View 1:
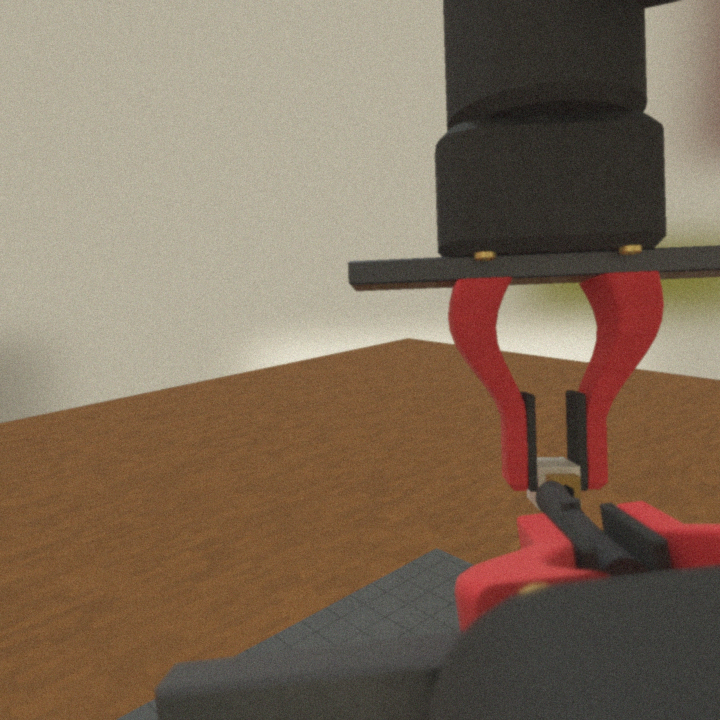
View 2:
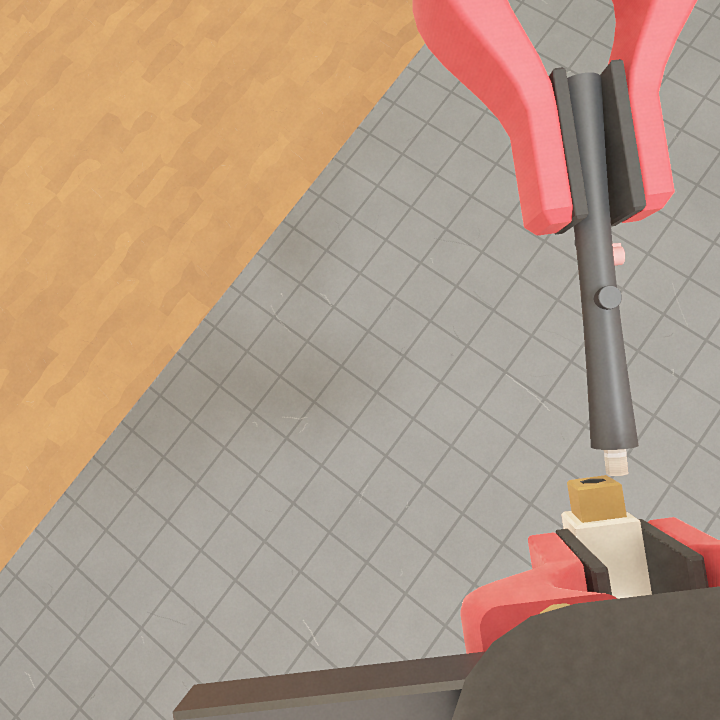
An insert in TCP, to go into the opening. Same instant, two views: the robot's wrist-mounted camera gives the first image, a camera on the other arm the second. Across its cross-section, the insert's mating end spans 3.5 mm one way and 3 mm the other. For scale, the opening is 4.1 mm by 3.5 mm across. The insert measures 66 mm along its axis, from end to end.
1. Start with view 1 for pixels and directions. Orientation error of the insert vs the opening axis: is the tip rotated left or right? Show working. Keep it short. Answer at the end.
Tip at (548, 494)
50 mm back along its center line: (599, 555)
If it were straight, that would be at (617, 555)
The difference has a component of 17.8 px left
At about 6.47 px/mm, that's 17.8 / 6.47 = 2.8 mm
Its tail end leans asin(2.8 / 50) = 3° that way, so its tip points right
So: Right
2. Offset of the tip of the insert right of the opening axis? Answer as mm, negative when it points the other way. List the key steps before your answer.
Tip at (548, 494), opening at (565, 493)
Gap along the axis ≈ 0.6 mm
Pushed straight in, it lands at (548, 494)
Its miss has a component of 17.6 px left
Scale that way ≈ 4.31 px/mm
Offset = 17.6 / 4.31 = 4.1 mm
So: -4.1
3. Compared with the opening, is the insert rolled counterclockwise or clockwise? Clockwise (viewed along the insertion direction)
Counterclockwise
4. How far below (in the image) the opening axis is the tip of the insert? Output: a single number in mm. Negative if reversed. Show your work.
Tip at (548, 494), opening at (565, 493)
Gap along the axis ≈ 0.6 mm
Pushed straight in, it lands at (548, 494)
Its miss has a component of 0.8 px down in the image
Scale that way ≈ 4.24 px/mm
Offset = 0.8 / 4.24 = 0.2 mm
So: 0.2
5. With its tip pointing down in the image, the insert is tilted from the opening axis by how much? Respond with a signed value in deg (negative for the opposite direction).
0
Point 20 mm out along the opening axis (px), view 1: (589, 512)
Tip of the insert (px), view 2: (617, 474)
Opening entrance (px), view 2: (592, 481)
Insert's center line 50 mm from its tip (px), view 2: (587, 176)
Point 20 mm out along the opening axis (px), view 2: (574, 362)
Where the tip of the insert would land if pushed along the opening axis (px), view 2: (617, 477)
